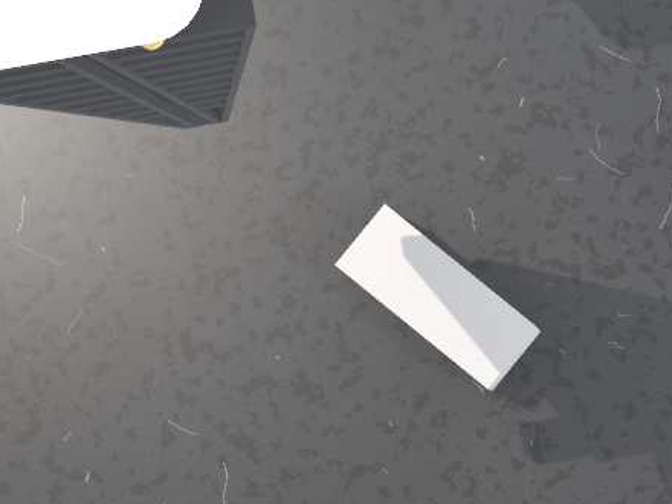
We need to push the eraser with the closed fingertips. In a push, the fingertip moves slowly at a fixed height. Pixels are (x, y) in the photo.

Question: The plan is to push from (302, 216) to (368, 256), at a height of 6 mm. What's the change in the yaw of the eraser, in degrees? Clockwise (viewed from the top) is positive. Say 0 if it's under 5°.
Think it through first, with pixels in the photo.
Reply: In the photo, it goes mostly right.
The center of mass is at (439, 298).
The push's line passes through the center of mass.
Pushing right, through the center of mass, slides it with almost no turn.
Answer: 0
